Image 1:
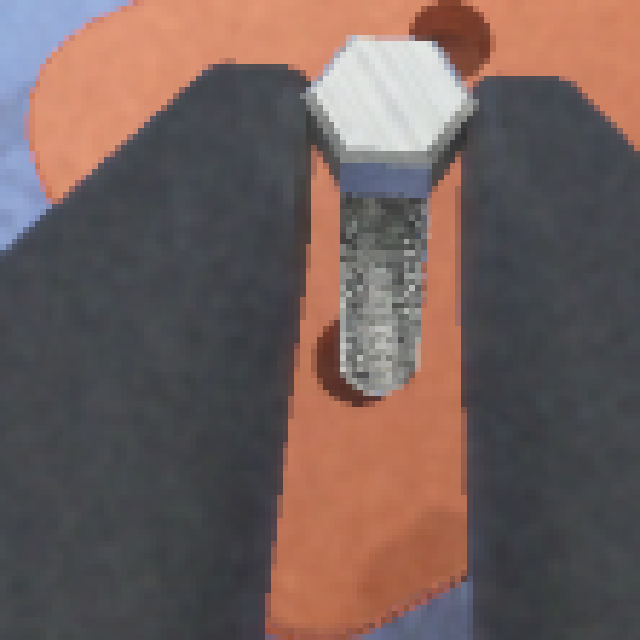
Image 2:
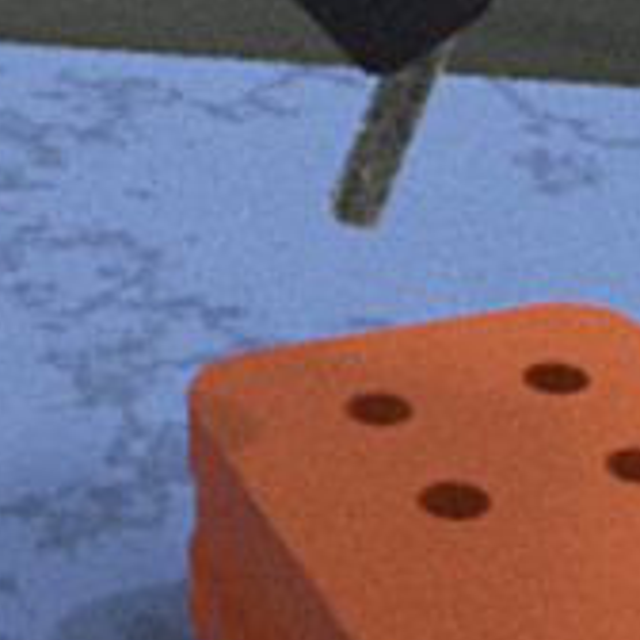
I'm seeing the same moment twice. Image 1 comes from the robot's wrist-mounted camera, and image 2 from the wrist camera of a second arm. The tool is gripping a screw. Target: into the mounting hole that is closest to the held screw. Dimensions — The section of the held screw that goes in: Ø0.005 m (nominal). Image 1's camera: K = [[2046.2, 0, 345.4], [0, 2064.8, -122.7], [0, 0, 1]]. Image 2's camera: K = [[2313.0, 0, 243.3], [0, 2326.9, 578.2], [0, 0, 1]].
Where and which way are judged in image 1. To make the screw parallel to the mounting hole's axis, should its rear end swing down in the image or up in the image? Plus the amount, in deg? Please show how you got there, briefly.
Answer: Tip at (379, 359)
20 mm back along its center line: (386, 182)
If it were straight, that would be at (394, 295)
The difference has a component of 117.2 px up in the image
At about 18.66 px/mm, that's 117.2 / 18.66 = 6.3 mm
Its rear end leans asin(6.3 / 20) = 18° that way, so its tip points down in the image
Answer: Down, 18°
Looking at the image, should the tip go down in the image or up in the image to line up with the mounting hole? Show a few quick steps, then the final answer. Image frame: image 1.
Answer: Tip at (379, 359), mounting hole at (358, 359)
Gap along the axis ≈ 19.1 mm
Pushed straight in, it lands at (367, 405)
Its miss has a component of 45.7 px down in the image
Scale that way ≈ 14.52 px/mm
Offset = 45.7 / 14.52 = 3.1 mm
Answer: Up
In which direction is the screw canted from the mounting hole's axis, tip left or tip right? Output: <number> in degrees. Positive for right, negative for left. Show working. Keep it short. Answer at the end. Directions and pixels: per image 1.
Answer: Tip at (379, 359)
20 mm back along its center line: (386, 182)
If it were straight, that would be at (394, 295)
The difference has a component of 6.8 px left
At about 18.65 px/mm, that's 6.8 / 18.65 = 0.4 mm
Its rear end leans asin(0.4 / 20) = 1° that way, so its tip points right
Answer: 1
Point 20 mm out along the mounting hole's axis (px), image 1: (368, 305)
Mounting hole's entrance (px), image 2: (378, 409)
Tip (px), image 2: (351, 217)
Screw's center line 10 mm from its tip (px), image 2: (392, 114)
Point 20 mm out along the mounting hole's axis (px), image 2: (388, 206)
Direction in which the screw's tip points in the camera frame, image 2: [-0.32, 0.78, 0.54]
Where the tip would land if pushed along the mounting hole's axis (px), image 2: (343, 410)
